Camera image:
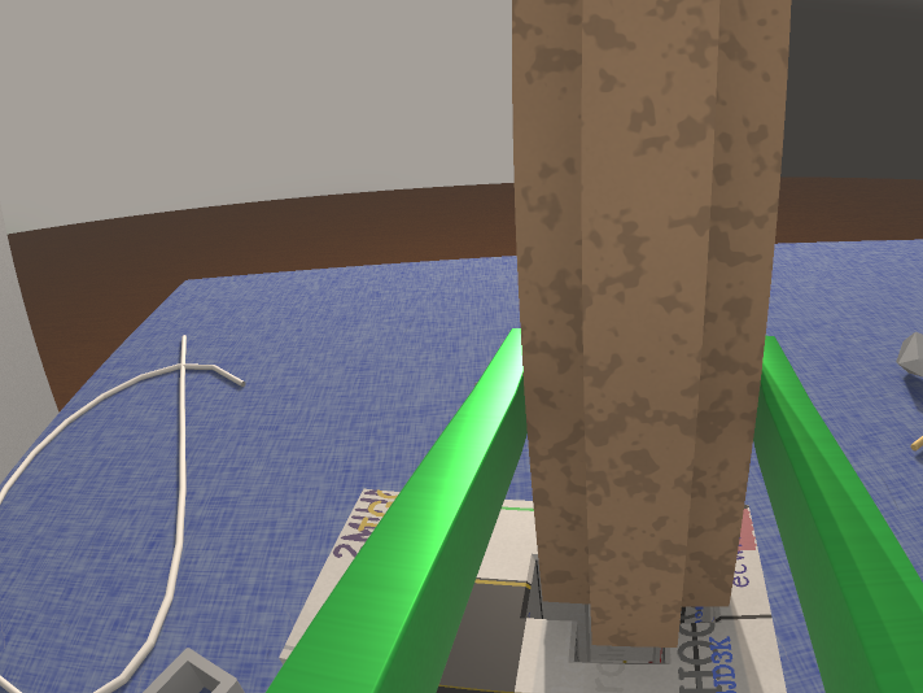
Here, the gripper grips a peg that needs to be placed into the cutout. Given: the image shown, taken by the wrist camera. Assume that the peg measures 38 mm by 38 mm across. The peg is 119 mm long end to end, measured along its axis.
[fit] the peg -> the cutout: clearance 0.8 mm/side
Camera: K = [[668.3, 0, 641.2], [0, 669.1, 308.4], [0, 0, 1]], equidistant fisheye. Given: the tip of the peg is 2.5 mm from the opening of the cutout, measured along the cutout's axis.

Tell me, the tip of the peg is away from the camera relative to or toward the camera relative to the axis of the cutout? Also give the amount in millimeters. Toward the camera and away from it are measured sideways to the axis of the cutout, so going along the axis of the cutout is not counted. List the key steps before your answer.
Bottom at [636, 581], cutout at [621, 588]
Gap along the axis ≈ 2.5 mm
Pushed straight in, it lands at [636, 589]
Its miss has a component of 0.6 px toward the camera
Scale that way ≈ 3.31 px/mm
Offset = 0.6 / 3.31 = 0.2 mm
=> 0.2 mm toward
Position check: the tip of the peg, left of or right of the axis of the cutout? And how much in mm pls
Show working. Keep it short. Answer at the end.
Bottom at [636, 581], cutout at [621, 588]
Gap along the axis ≈ 2.5 mm
Pushed straight in, it lands at [636, 589]
Its miss has a component of 14.9 px right
Scale that way ≈ 4.64 px/mm
Offset = 14.9 / 4.64 = 3.2 mm
=> 3.2 mm right
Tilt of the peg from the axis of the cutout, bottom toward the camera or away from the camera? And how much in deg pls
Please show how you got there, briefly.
If it were straight, the peg would be seen about 44° from end-on
It's seen about 44° from end-on
Its top leans 44 - 44 = 0°
=> 0°
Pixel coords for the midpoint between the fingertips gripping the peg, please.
[642, 360]
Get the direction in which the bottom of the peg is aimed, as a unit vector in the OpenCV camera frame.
[-0.02, 0.92, 0.39]
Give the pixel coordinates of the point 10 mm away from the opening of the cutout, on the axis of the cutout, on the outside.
[621, 556]
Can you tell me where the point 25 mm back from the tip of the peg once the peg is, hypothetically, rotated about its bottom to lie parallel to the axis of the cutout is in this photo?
[639, 492]
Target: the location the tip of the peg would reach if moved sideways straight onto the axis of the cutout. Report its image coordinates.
[621, 580]
